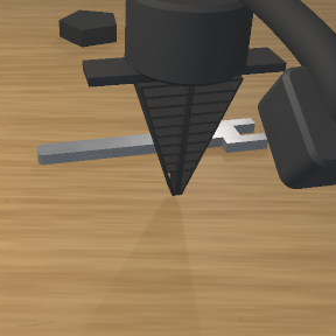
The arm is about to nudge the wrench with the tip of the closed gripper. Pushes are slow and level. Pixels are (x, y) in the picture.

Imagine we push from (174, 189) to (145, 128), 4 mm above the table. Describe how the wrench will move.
It slides, and turns clockwise by about 20° (seen from above).
